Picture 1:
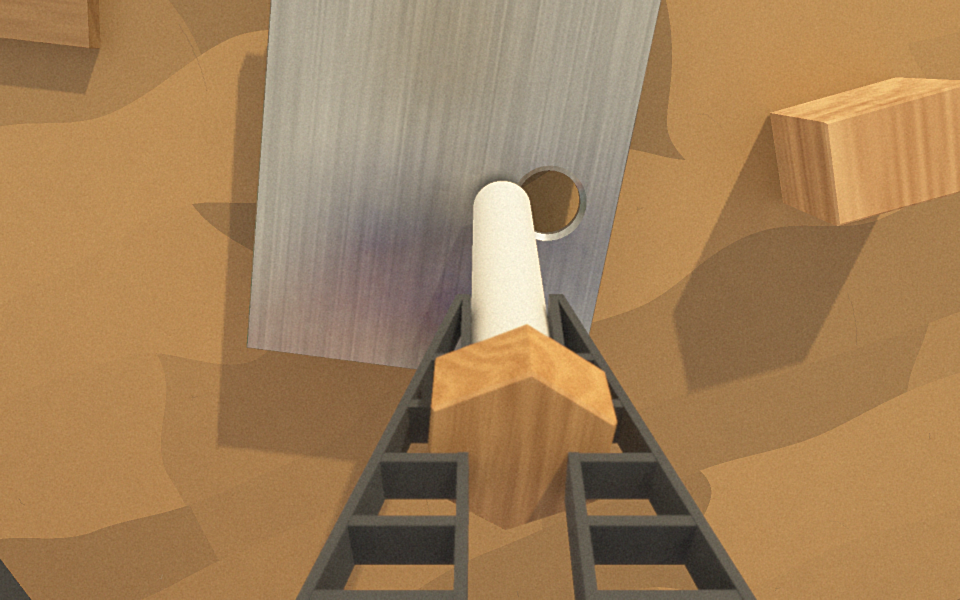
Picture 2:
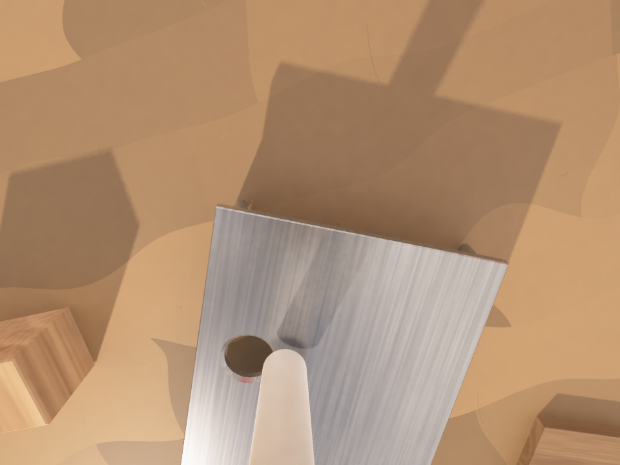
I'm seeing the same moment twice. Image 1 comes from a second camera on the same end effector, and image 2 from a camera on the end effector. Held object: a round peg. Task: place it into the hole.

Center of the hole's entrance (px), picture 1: (548, 203)
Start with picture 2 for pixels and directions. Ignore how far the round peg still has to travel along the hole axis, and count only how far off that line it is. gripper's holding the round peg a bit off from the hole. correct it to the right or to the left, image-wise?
to the left
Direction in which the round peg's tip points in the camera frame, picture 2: [-0.04, -0.13, 0.99]
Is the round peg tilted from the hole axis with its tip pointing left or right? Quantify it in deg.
Left, 1 degree
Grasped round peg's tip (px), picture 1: (501, 208)
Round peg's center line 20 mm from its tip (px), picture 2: (283, 400)
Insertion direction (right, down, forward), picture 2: [0.00, -0.33, 0.94]
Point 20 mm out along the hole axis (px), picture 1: (559, 218)
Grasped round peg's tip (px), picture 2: (284, 370)
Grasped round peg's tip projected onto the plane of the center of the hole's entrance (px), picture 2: (285, 360)
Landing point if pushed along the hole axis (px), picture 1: (500, 204)
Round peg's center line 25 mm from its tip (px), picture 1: (504, 250)
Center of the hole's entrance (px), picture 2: (248, 359)
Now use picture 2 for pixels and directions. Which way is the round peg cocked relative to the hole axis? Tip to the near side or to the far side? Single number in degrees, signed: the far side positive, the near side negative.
12
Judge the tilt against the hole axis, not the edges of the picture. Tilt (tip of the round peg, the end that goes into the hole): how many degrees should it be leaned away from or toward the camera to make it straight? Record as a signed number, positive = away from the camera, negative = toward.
-12°
